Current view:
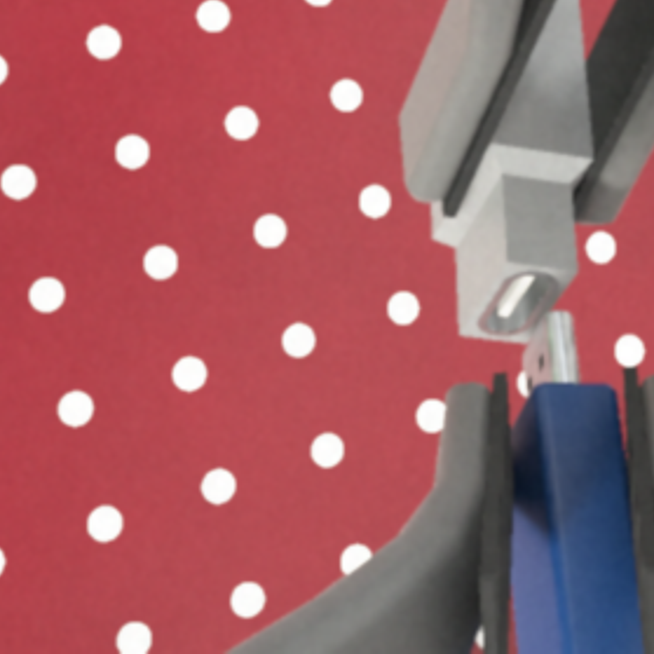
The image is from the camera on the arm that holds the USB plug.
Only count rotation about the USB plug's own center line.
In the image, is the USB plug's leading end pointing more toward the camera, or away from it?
Away

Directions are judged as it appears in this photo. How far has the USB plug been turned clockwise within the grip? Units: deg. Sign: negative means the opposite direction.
17
